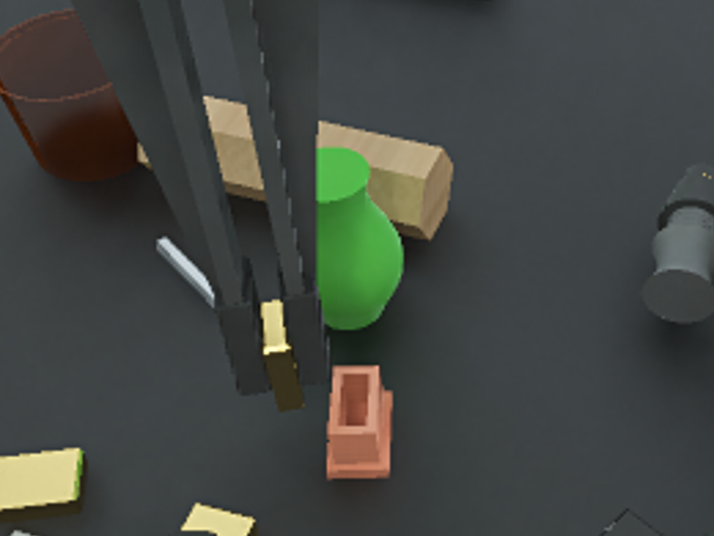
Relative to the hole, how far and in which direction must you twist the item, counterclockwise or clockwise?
Twist it 11° clockwise.

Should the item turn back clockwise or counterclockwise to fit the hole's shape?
clockwise

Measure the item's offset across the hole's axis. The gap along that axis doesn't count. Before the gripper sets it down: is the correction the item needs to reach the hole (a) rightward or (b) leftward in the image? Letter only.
a
